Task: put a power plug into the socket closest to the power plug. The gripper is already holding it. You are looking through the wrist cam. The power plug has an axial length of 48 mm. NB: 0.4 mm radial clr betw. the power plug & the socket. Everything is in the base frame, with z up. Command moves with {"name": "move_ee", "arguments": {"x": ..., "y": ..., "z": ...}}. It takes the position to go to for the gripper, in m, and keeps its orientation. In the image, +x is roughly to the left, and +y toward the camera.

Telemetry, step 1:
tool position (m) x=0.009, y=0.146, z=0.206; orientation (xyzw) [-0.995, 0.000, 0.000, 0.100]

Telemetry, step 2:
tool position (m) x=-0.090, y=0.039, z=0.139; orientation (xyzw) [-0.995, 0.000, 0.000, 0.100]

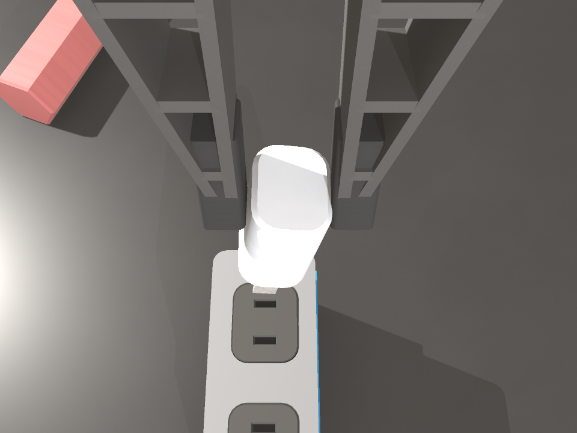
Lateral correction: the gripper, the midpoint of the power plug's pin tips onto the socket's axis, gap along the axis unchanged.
{"name": "move_ee", "arguments": {"x": -0.089, "y": 0.042, "z": 0.139}}

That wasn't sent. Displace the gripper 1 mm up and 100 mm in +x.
{"name": "move_ee", "arguments": {"x": 0.010, "y": 0.039, "z": 0.140}}

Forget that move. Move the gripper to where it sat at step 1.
{"name": "move_ee", "arguments": {"x": 0.009, "y": 0.146, "z": 0.206}}

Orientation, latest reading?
[-0.995, 0.000, 0.000, 0.100]
